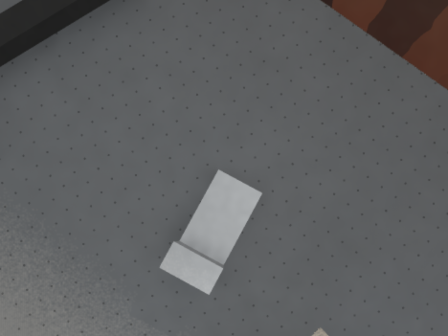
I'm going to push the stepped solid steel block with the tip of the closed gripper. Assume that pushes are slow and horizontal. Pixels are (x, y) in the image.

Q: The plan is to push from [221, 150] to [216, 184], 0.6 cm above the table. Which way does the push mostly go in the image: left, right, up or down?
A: down

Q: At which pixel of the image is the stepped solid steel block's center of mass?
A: [205, 245]

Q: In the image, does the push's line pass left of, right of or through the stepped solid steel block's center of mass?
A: Through it

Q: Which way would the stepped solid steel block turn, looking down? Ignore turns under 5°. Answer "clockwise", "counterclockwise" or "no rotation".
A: no rotation
